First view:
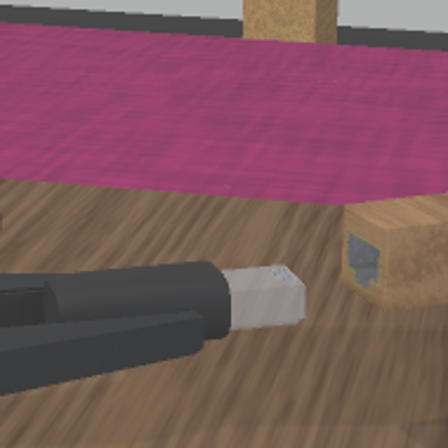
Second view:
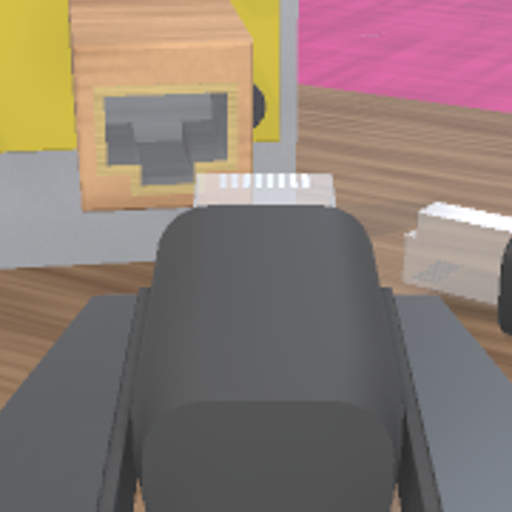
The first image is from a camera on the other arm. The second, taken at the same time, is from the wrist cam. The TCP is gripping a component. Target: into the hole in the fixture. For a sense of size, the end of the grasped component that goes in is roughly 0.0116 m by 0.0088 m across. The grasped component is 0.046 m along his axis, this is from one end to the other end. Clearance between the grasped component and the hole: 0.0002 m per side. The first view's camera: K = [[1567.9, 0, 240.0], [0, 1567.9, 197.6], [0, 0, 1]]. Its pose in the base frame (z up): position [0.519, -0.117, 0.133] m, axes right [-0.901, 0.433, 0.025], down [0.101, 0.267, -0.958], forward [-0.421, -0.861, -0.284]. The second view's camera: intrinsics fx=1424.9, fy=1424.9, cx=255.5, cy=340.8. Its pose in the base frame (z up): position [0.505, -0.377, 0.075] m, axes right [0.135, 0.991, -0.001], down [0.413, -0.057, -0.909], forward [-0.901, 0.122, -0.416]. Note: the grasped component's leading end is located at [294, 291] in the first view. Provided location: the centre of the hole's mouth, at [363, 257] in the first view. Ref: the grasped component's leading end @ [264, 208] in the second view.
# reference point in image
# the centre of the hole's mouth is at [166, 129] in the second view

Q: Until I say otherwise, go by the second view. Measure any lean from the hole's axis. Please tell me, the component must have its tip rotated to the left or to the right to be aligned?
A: To the left.
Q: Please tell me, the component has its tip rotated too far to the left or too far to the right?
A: Too far to the right.
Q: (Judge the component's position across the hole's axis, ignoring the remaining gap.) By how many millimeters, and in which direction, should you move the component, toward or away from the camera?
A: 4 mm toward the camera
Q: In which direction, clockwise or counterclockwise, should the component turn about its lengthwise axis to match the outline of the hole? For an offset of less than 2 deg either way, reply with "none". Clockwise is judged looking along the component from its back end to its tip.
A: none
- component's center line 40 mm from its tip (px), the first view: [85, 311]
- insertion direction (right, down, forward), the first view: [0.90, -0.10, 0.42]
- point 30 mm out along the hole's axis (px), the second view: [196, 234]
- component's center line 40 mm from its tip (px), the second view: [267, 429]
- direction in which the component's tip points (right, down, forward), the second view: [0.00, -0.43, 0.90]
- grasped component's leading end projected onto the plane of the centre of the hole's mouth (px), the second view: [237, 147]
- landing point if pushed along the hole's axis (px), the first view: [380, 278]
